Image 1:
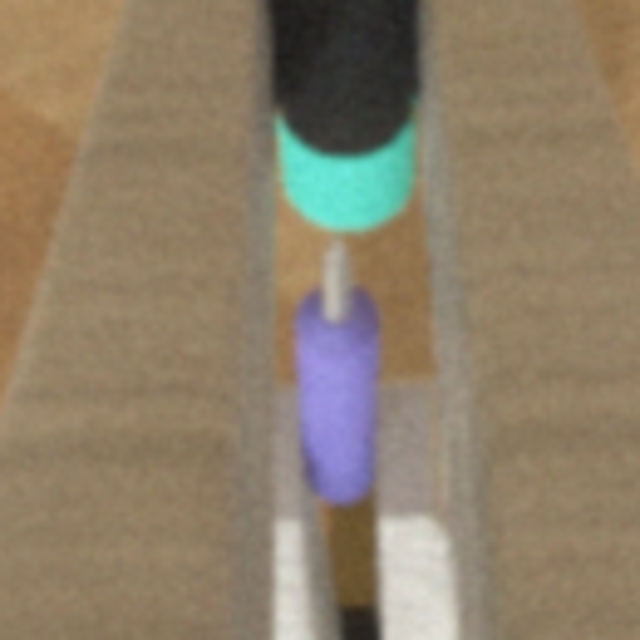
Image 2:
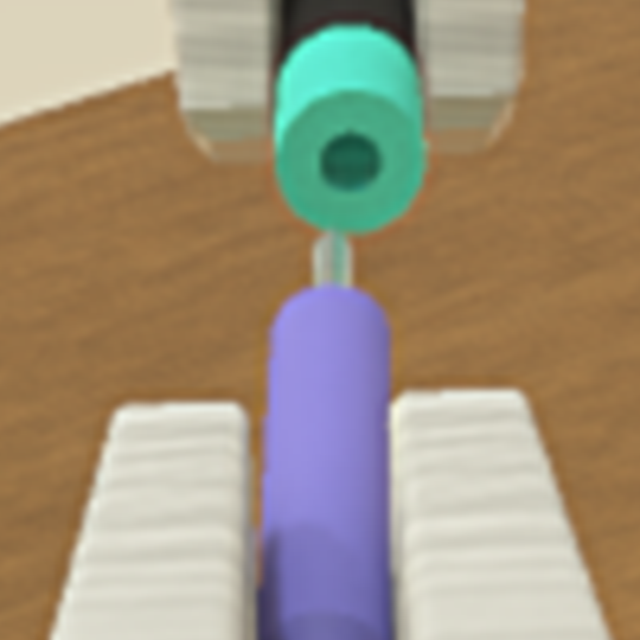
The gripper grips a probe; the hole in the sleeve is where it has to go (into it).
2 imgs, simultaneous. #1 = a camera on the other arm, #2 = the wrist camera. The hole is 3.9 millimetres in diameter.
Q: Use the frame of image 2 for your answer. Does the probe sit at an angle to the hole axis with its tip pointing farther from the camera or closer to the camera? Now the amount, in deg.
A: 0 deg
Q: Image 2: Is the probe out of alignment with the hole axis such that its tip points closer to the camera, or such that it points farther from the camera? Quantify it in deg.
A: 0 deg
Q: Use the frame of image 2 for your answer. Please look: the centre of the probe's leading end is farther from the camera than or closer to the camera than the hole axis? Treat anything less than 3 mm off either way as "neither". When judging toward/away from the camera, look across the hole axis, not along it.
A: neither
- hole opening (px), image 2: (350, 163)
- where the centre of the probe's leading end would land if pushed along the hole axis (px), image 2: (332, 159)
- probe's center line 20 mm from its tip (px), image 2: (330, 381)
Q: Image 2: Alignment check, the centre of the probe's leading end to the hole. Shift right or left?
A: right
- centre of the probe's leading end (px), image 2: (333, 228)
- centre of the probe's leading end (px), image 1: (336, 238)
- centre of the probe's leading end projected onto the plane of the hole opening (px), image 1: (333, 174)
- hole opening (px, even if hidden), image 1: (349, 170)
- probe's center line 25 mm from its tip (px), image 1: (338, 366)
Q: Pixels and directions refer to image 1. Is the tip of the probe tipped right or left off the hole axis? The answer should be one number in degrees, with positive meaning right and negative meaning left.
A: 1
